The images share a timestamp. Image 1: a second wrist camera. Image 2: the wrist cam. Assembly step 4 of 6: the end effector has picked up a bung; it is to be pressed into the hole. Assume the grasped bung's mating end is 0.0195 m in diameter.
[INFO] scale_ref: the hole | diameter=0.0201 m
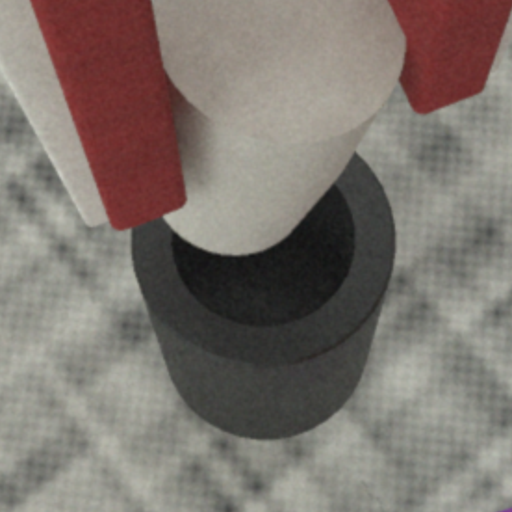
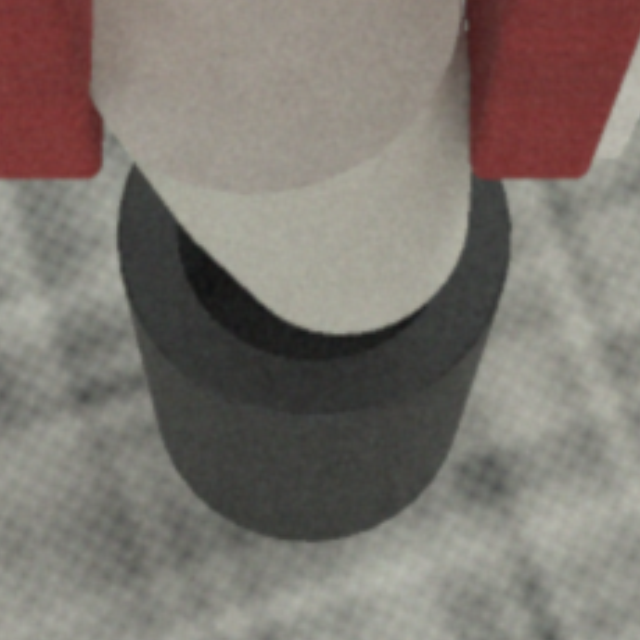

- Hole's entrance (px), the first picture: (263, 237)
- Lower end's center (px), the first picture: (230, 180)
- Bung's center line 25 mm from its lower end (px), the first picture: (272, 52)
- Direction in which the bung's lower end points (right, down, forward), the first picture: [-0.17, 0.31, 0.93]
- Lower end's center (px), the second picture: (348, 220)
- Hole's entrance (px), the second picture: (314, 229)
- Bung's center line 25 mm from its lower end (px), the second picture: (280, 47)
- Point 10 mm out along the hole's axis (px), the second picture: (316, 175)
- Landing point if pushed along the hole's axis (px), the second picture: (343, 273)
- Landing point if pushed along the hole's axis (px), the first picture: (233, 217)
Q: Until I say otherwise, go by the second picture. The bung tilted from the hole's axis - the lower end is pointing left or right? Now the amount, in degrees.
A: Right, 10 degrees
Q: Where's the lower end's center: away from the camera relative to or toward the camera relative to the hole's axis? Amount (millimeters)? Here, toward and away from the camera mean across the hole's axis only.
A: Toward, 3.3 mm
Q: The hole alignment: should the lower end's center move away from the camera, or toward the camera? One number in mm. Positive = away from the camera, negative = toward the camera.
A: 3.3
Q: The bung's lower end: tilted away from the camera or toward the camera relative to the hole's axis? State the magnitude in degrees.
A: 0 degrees
